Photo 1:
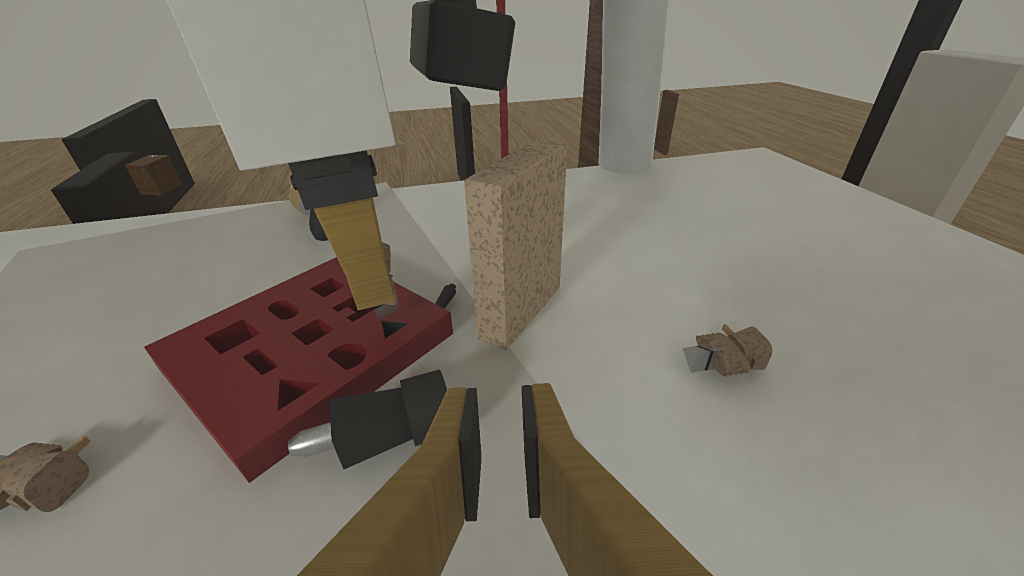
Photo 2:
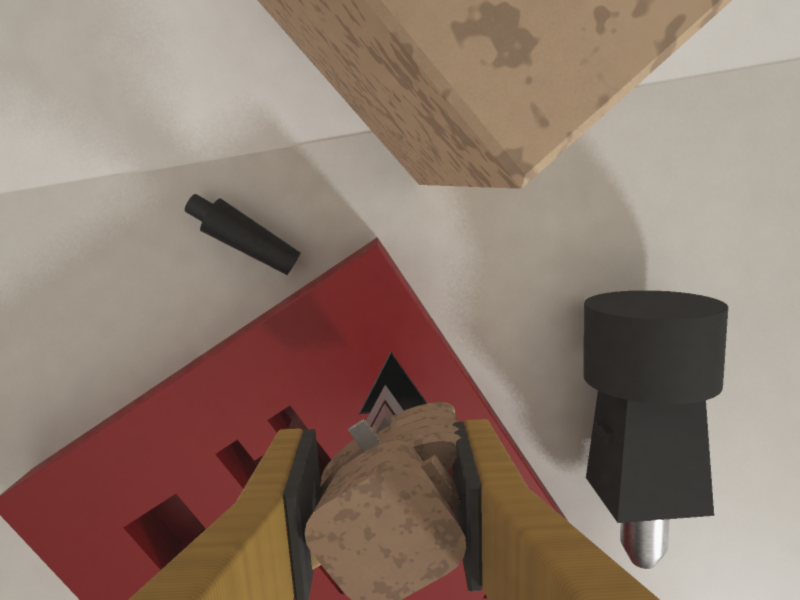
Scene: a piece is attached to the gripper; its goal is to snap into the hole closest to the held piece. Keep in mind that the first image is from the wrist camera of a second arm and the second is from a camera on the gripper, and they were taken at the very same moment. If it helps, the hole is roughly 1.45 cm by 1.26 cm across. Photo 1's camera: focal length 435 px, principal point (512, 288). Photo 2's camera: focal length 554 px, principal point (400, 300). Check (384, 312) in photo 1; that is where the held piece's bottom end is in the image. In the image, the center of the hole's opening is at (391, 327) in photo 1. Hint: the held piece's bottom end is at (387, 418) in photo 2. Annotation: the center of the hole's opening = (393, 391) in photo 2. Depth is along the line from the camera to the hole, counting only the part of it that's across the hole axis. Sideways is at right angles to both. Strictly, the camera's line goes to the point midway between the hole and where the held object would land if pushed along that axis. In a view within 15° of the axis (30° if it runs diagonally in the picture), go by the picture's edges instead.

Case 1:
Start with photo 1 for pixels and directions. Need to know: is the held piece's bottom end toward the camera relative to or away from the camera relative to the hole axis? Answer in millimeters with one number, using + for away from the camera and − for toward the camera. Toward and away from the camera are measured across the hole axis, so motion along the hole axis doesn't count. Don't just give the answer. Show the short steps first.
Photo 1: tip at (384, 312), hole at (391, 327)
Photo 2: tip at (387, 418), hole at (393, 391)
Let g be the gap along the axis, d the offset away from photo 1's camera, and s the offset to the right in photo 1
s ≈ -1.8 mm
In photo 1 it looks 8.2 mm out along the axis: 0.79 g + 0.62 d = 8.2
In photo 2 it looks -1.6 mm across the axis (right is positive): -1.0 d + 0.01 s = -1.6
Solving: g = 9.1 mm, d = 1.6 mm
Final answer: 1.6
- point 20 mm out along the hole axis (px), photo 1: (384, 295)
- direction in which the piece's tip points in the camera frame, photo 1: [0.07, 0.82, 0.57]
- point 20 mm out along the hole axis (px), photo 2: (396, 433)
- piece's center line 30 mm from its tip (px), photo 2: (386, 513)
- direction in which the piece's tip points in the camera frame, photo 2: [-0.02, -0.25, 0.97]
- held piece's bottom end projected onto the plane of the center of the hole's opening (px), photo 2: (386, 400)
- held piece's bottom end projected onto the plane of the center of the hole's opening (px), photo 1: (387, 326)
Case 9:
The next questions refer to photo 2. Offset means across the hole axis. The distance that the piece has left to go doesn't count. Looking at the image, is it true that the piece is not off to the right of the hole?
Yes
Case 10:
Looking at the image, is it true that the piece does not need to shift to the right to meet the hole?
No
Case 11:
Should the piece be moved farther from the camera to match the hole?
No
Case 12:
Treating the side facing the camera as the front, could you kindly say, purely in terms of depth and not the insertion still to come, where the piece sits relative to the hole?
Behind it
